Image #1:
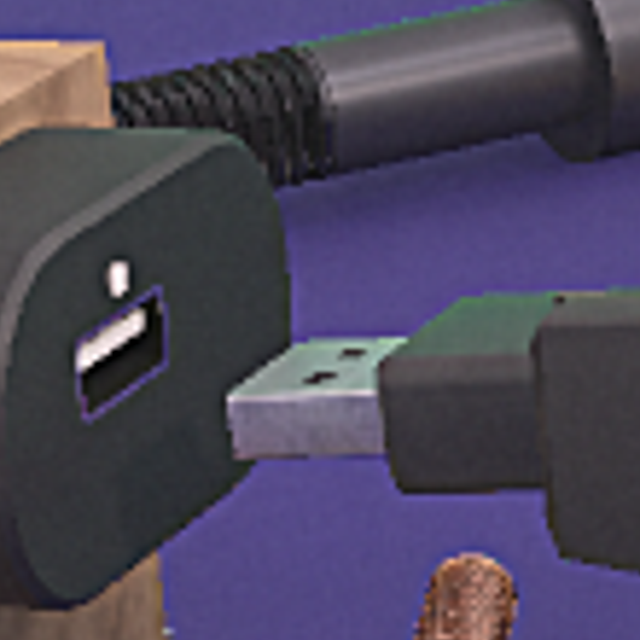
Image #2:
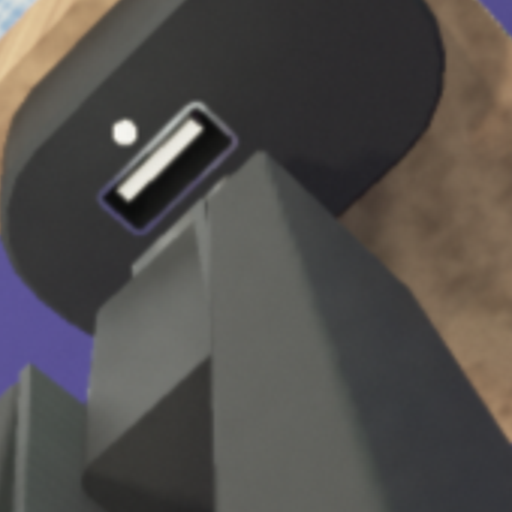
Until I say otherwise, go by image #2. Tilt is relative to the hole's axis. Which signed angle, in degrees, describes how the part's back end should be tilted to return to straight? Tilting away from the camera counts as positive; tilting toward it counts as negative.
+4°
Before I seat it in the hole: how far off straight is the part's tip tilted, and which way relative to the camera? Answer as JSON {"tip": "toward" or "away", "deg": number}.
{"tip": "away", "deg": 4}
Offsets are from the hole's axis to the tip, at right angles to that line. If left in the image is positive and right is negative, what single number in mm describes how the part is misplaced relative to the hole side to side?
-2 mm
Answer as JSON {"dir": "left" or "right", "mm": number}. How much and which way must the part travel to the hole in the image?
{"dir": "left", "mm": 2}
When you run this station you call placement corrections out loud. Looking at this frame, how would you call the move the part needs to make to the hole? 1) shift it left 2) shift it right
1
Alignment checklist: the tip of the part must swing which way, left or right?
left
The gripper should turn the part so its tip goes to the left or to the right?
So the tip goes to the left.
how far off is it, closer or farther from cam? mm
farther, 2 mm
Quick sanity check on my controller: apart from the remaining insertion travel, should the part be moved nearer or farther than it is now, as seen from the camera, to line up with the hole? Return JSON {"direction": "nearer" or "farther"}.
{"direction": "nearer"}
